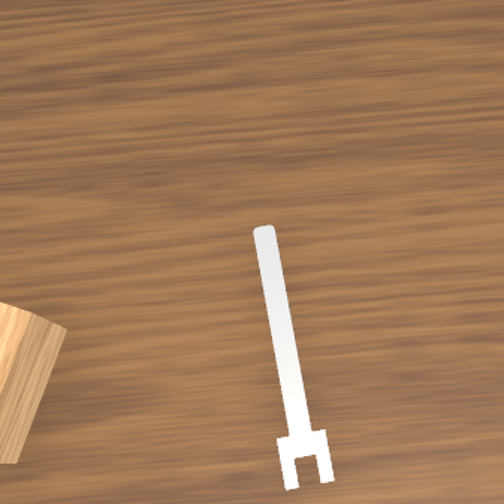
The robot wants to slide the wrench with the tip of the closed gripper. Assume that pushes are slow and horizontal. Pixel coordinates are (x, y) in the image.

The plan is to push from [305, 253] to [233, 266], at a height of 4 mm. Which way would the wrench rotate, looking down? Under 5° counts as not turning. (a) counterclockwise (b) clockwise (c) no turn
a
